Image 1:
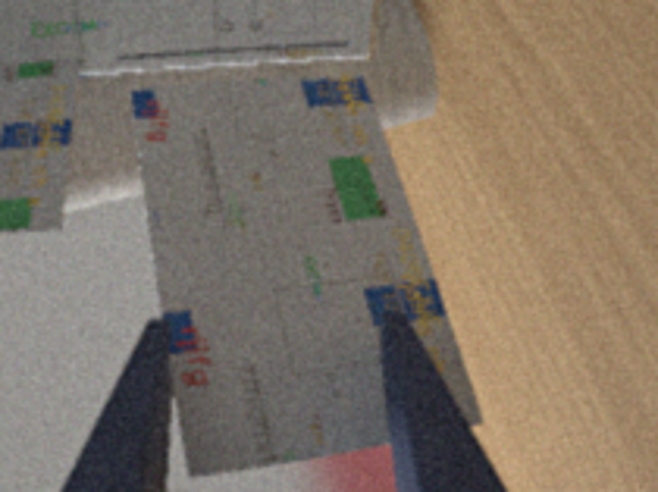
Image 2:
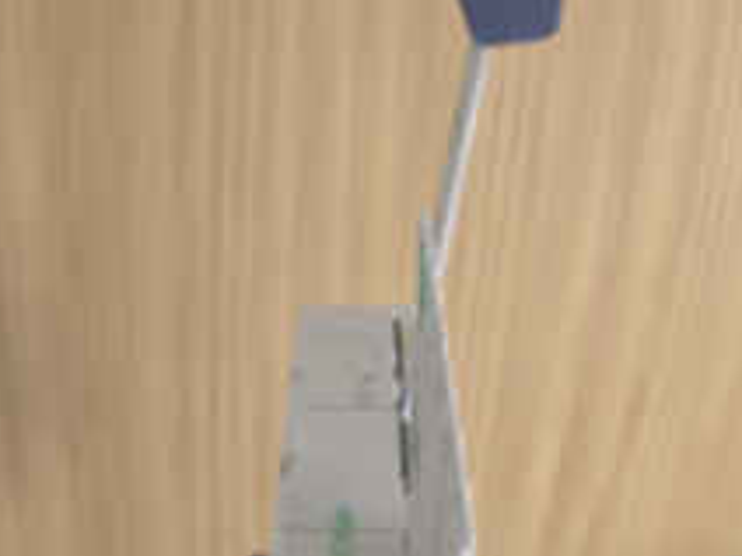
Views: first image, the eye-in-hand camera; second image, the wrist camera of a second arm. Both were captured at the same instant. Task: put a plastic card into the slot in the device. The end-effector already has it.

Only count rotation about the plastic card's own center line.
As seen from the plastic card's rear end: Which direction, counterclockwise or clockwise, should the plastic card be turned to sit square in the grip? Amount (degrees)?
10 deg counterclockwise
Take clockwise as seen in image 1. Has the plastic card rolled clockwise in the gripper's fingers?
yes
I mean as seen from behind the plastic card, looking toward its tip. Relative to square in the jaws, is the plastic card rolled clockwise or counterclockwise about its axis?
clockwise
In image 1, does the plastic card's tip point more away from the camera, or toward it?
away
